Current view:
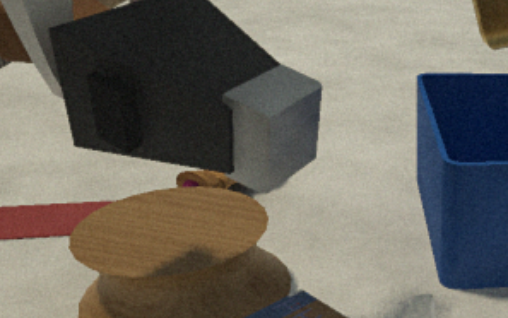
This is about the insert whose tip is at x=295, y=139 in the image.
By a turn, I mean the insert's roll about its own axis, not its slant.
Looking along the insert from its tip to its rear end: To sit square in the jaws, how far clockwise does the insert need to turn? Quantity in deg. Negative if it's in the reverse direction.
4
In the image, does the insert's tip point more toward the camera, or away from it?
Toward
